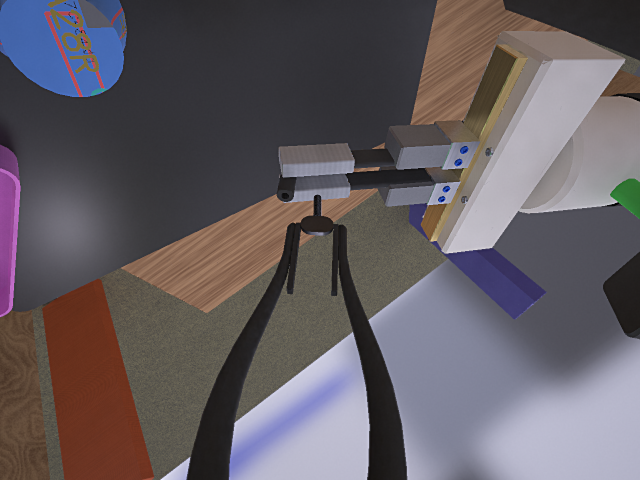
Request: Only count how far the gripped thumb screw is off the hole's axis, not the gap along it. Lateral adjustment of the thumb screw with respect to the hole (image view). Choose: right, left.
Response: Left
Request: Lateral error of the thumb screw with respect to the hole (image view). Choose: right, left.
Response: Right
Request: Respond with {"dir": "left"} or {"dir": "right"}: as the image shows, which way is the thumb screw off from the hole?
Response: {"dir": "right"}
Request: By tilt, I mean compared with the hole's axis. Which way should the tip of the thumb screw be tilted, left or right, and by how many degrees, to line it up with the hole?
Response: Right, 2 degrees
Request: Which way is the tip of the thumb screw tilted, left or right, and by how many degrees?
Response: Left, 2 degrees
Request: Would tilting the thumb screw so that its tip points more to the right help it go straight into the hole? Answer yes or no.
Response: yes
